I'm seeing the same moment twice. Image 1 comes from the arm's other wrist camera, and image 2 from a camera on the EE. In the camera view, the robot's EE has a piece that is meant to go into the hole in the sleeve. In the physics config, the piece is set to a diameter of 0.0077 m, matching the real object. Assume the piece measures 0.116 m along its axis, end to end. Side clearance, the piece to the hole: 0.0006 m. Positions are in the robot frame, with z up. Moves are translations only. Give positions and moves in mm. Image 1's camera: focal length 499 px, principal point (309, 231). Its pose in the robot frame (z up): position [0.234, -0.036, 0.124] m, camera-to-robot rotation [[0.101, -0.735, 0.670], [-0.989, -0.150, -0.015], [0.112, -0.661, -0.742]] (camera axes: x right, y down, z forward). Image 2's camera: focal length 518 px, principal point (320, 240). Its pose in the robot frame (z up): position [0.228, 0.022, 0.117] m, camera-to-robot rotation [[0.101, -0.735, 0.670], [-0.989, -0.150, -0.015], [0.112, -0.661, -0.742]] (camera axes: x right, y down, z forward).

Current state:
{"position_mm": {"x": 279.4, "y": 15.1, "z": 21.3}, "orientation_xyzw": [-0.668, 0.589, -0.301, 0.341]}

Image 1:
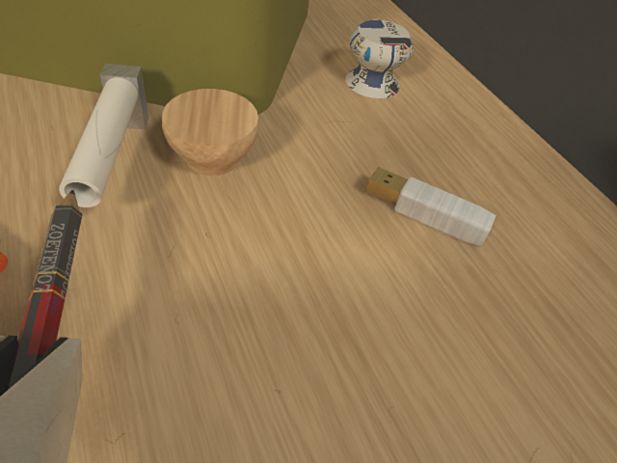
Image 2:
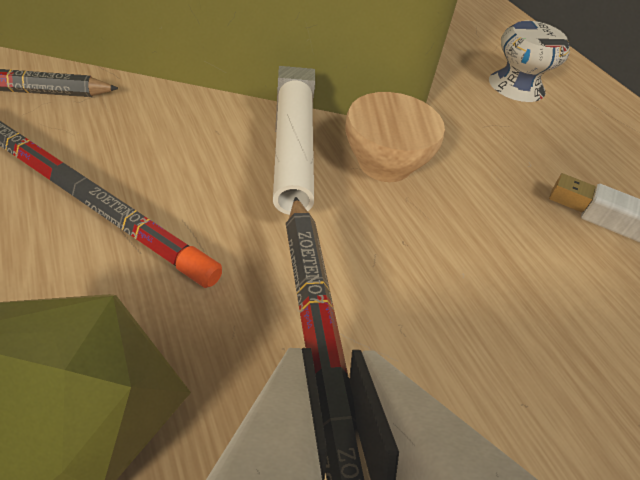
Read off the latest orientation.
[-0.668, 0.589, -0.301, 0.341]
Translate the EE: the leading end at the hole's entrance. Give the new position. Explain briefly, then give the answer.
Now at {"x": 279.4, "y": 15.1, "z": 21.3}
Move by {"x": 4.4, "y": 0.8, "z": -5.3}
x: 279.4 + 4.4 = 283.8
y: 15.1 + 0.8 = 15.9
z: 21.3 - 5.3 = 16.0
Answer: {"x": 283.8, "y": 15.9, "z": 16.0}
